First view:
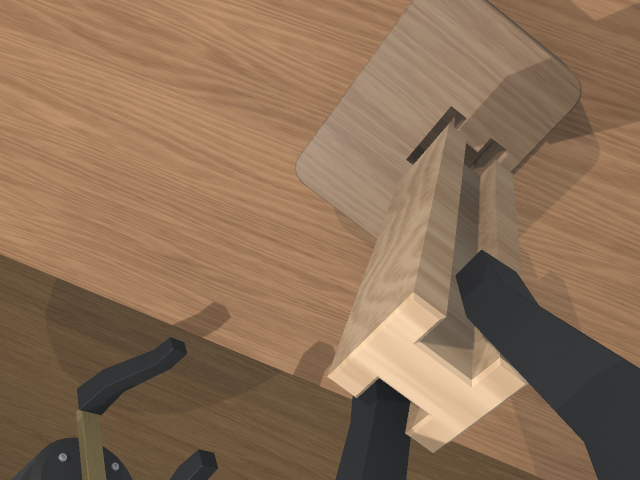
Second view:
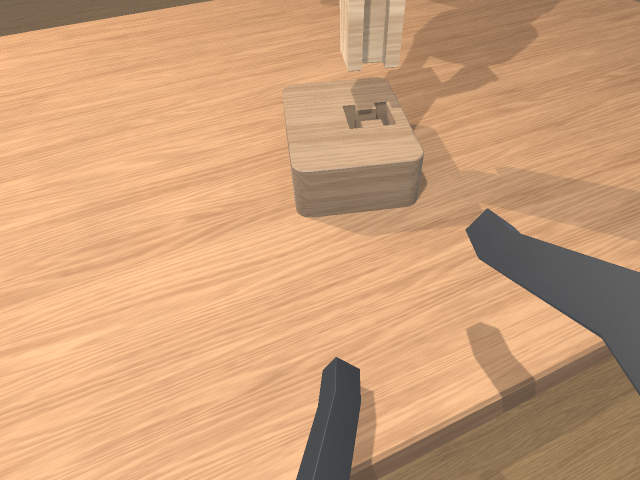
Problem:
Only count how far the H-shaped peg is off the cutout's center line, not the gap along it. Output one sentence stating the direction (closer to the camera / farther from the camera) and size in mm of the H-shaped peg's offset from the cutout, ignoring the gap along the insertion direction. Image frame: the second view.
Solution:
The H-shaped peg is 1.4 mm farther from the camera.

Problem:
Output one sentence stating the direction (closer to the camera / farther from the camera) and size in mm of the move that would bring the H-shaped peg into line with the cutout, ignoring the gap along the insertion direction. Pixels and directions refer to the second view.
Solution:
Move it 1.4 mm closer to the camera.

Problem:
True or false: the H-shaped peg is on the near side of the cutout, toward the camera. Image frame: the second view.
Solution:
False

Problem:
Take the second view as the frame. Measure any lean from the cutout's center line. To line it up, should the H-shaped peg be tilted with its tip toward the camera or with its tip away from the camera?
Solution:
Tilt it 2.8° with its tip toward the camera.

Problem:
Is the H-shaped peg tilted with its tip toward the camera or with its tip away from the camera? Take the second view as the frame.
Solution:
It's tilted 2.8° with its tip away from the camera.

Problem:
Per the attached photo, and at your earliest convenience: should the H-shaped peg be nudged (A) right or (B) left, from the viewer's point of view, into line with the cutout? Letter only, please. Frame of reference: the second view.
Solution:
A
